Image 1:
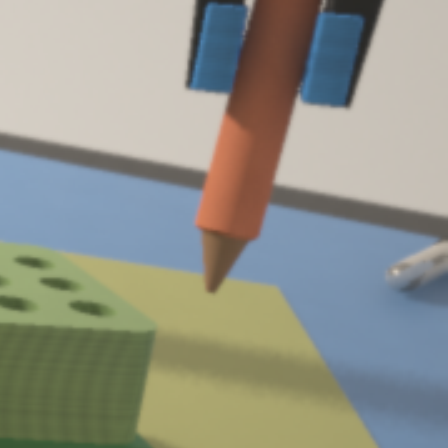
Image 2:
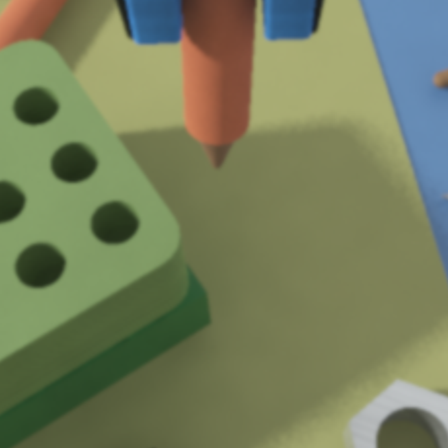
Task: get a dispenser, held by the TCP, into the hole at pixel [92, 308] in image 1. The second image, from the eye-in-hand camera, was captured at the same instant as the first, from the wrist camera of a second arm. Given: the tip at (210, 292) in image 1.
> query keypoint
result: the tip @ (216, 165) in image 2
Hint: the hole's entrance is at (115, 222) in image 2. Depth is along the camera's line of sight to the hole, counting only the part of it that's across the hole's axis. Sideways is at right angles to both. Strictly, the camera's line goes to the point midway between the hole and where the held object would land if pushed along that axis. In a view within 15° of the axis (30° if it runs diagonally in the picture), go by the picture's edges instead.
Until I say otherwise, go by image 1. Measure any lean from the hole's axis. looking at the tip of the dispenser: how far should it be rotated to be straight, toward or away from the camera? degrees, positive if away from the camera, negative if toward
+8°

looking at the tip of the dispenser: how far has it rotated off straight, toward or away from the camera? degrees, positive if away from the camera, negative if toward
-8°

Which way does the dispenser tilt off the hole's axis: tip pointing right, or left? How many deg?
left, 3 degrees

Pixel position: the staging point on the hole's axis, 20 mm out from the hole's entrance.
(106, 235)

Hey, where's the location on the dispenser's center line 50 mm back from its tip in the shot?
(261, 101)

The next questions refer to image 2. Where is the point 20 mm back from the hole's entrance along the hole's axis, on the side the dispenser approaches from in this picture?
(101, 182)

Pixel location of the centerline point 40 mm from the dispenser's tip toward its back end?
(217, 40)

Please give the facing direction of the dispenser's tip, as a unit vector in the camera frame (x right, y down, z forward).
[-0.07, 0.51, 0.86]

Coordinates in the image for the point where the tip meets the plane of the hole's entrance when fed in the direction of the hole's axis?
(218, 180)

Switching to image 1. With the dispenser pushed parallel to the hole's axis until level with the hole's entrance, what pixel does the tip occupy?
(204, 320)

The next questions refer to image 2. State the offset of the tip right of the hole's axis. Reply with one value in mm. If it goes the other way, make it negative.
27.3

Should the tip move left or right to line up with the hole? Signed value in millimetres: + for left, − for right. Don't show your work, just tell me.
27.3
